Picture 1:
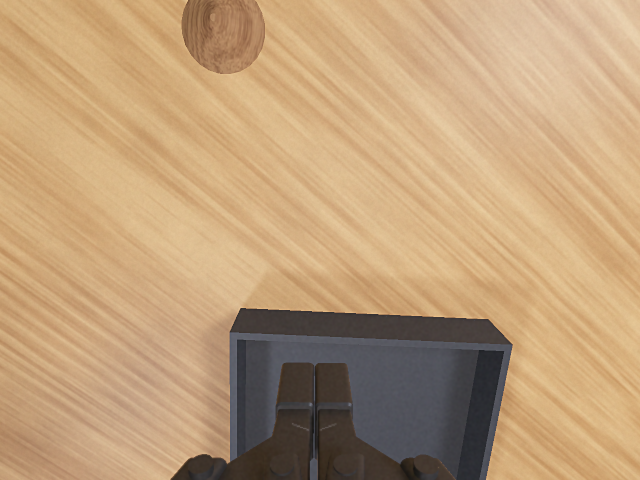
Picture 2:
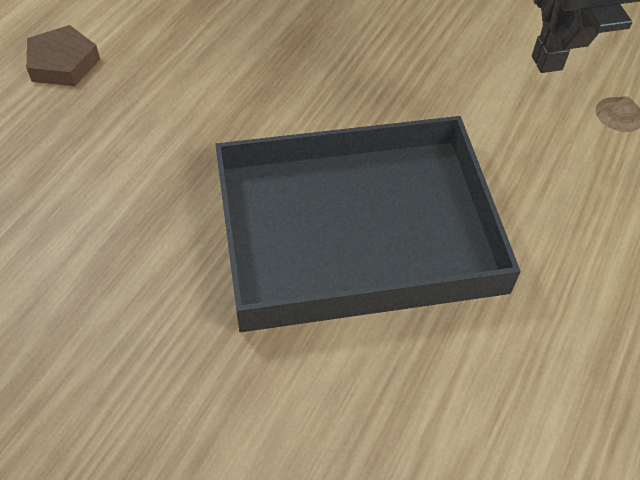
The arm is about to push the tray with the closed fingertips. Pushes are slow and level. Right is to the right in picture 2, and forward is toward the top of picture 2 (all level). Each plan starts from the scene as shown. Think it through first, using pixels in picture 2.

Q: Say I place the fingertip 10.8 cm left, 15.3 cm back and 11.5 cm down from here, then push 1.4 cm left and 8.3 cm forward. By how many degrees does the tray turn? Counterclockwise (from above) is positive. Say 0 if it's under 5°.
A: Center of mass: (357, 221)
Path: (386, 339) to (361, 240)
The line of the push goes through the center of mass.
That leaves almost no lever to turn it.
Answer: 0

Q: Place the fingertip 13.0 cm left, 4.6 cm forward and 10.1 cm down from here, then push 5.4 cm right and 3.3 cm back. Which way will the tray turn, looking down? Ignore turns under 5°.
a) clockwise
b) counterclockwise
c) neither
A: Center of mass: (357, 221)
Path: (349, 116) to (416, 146)
Looking along the push, its line passes 8.3 cm left of the center of mass.
Pushing on the left turns it clockwise.
Answer: a

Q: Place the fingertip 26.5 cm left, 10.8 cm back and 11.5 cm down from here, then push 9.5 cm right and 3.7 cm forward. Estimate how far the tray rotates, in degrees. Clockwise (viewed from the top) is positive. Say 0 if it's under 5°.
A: Center of mass: (357, 221)
Path: (165, 281) to (297, 241)
The line of the push goes through the center of mass.
That leaves almost no lever to turn it.
Answer: 0

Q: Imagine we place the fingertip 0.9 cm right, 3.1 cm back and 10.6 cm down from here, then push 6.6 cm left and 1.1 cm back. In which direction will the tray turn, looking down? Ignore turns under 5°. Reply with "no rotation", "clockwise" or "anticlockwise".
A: Center of mass: (357, 221)
Path: (529, 194) to (446, 205)
The line of the push goes through the center of mass.
That leaves almost no lever to turn it.
Answer: no rotation

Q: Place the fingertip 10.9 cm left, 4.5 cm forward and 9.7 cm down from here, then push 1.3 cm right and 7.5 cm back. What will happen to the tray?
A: Center of mass: (357, 221)
Path: (374, 114) to (395, 185)
Looking along the push, its line passes 3.3 cm left of the center of mass.
Pushing on the left turns it clockwise.
Answer: It slides, and turns clockwise by about 15° (seen from above).

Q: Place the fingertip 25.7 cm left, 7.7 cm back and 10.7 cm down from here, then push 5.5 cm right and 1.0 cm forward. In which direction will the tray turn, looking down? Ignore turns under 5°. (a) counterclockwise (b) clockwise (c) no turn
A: Center of mass: (357, 221)
Path: (180, 240) to (255, 230)
The line of the push goes through the center of mass.
That leaves almost no lever to turn it.
Answer: c
